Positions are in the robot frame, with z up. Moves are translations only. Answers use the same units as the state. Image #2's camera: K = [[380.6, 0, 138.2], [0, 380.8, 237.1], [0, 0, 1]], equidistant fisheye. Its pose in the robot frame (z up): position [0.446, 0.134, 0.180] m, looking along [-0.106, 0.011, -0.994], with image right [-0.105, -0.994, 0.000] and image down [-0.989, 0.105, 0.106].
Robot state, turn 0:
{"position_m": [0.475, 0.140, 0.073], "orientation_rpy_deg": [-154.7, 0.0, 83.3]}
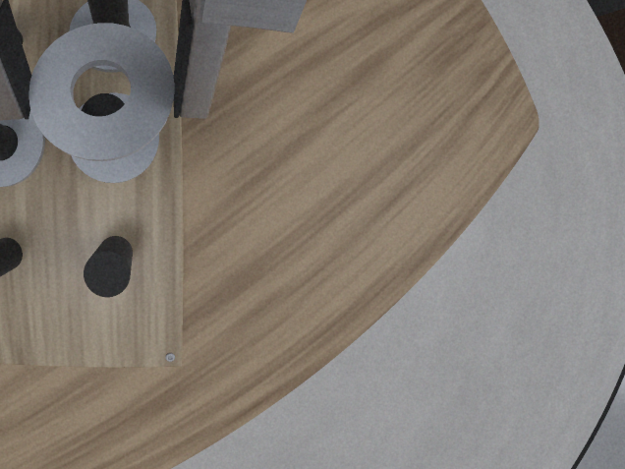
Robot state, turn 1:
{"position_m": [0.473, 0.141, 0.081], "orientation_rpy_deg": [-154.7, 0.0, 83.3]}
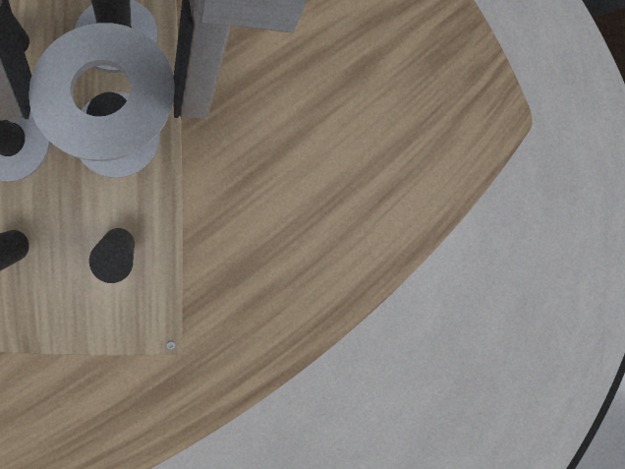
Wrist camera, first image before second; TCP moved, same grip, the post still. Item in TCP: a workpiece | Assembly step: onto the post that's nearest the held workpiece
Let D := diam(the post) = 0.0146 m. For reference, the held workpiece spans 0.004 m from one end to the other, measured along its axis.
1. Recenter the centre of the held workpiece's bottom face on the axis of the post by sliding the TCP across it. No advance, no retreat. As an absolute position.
[0.472, 0.141, 0.081]

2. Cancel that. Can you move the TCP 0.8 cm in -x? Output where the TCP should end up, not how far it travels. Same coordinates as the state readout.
[0.465, 0.141, 0.081]

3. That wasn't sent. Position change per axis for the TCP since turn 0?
[-0.002, 0.001, 0.008]
